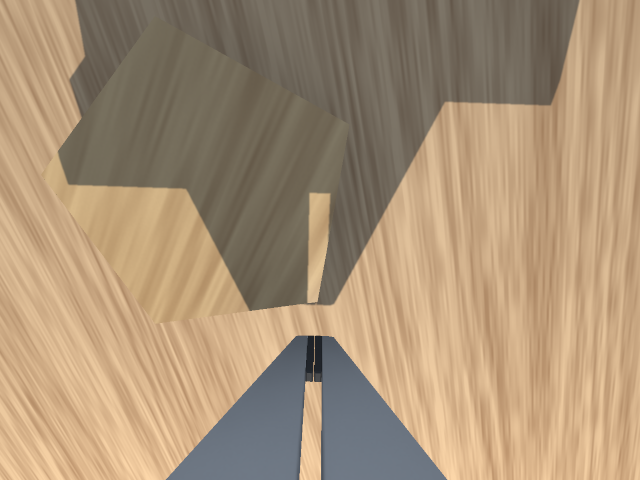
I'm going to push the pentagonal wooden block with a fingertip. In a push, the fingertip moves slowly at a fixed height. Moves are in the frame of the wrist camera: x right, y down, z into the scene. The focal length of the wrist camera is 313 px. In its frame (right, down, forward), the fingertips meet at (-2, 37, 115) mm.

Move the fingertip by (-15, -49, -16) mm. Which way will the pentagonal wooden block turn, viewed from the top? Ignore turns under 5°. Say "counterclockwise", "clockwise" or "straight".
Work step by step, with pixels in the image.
The push goes from (314, 339) to (265, 203).
In the image, it goes mostly up.
The center of mass is at (217, 194).
The push's line passes right of the center of mass.
Pushing up, right of the center of mass, turns it counterclockwise.
Answer: counterclockwise

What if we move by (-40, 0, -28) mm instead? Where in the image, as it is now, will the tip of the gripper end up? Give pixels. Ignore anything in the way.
(168, 373)
